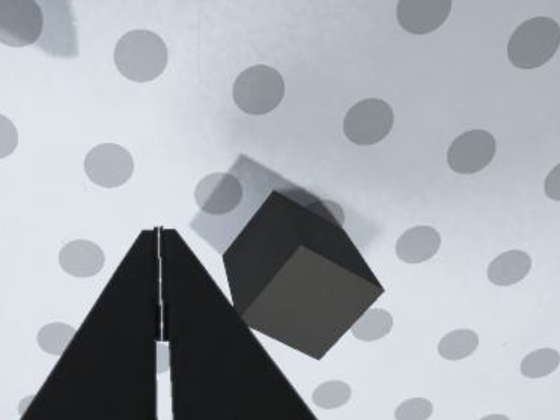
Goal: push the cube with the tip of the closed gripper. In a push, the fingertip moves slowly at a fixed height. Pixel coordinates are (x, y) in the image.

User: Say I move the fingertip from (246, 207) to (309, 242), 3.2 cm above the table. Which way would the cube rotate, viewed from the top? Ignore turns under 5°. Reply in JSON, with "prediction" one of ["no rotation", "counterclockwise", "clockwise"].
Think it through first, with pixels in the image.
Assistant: In the image, it goes mostly right.
The center of mass is at (295, 271). Projected to the push's height, it's at (305, 295).
The push's line passes above the center of mass.
Pushing right, above the center of mass, turns it clockwise.
Answer: {"prediction": "clockwise"}
